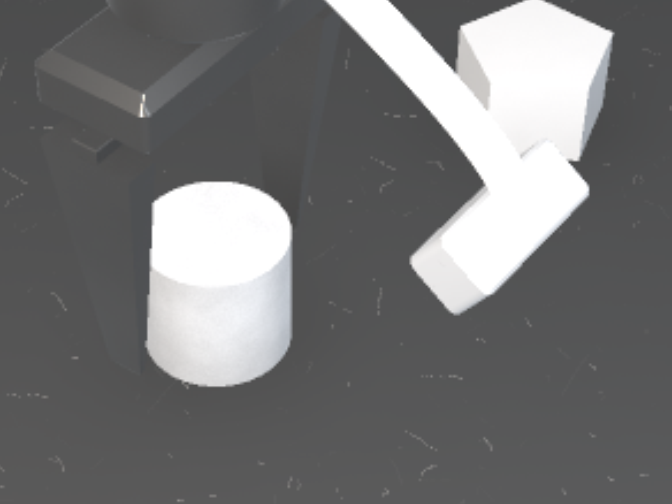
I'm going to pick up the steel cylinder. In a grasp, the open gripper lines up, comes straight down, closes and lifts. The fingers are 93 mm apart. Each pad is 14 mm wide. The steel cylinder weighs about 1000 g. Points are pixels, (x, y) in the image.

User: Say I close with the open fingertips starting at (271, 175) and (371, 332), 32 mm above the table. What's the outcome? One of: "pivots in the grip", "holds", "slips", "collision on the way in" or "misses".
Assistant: misses
